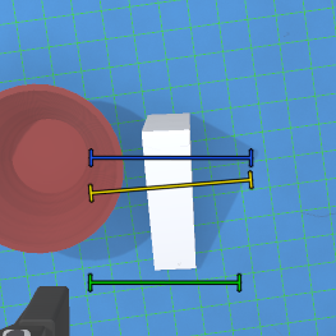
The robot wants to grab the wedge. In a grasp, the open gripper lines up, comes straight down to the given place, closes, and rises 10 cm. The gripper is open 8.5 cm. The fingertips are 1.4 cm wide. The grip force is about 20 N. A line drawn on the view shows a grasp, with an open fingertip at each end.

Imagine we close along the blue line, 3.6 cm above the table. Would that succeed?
Yes
